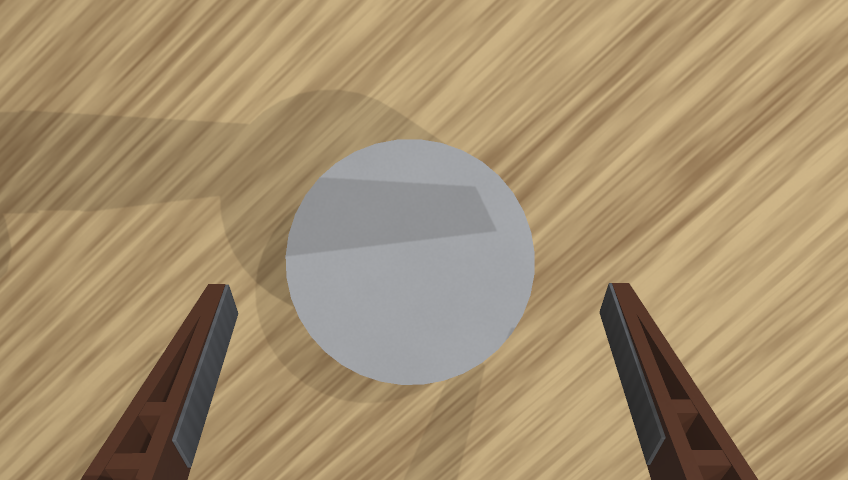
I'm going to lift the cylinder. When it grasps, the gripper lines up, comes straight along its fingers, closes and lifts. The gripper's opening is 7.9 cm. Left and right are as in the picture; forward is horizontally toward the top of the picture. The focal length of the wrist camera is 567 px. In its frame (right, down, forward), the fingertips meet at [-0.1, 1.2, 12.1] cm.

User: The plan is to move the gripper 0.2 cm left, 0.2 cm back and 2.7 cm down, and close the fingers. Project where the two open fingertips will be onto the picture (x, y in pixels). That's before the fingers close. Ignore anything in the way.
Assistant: [261, 283] and [563, 282]

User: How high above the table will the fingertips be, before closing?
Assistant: 2.0 cm

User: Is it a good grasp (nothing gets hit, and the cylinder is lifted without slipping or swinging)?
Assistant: Yes

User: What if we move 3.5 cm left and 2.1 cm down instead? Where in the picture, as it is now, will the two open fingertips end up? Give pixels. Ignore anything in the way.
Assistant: [120, 280] and [437, 279]

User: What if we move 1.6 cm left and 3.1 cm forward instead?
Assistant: [150, 152] and [533, 152]

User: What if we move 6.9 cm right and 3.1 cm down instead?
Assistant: [529, 272] and [821, 271]
